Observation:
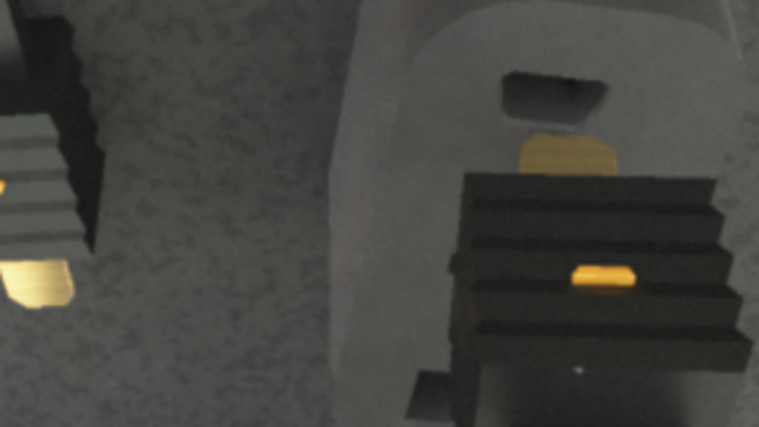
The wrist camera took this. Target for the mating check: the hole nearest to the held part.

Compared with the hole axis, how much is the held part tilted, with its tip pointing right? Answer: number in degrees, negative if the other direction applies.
1

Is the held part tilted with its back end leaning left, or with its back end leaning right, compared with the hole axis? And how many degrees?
left, 1°

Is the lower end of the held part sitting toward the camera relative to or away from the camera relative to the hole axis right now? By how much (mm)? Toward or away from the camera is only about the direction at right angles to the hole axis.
away, 4 mm

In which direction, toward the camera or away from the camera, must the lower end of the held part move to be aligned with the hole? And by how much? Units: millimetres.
toward, 4 mm

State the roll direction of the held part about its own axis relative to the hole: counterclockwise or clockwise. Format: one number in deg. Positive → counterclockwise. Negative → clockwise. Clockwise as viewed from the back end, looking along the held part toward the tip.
8

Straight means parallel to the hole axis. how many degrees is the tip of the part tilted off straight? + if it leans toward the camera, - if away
-5°

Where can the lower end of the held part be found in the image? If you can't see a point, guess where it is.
(561, 147)

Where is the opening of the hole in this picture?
(550, 102)

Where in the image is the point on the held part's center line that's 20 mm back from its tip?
(577, 286)

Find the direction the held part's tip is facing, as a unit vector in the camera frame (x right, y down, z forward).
[0.04, -0.77, 0.63]

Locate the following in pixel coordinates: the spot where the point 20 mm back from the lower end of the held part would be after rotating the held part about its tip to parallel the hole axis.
(583, 298)

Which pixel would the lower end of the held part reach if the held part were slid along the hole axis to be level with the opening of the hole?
(558, 130)
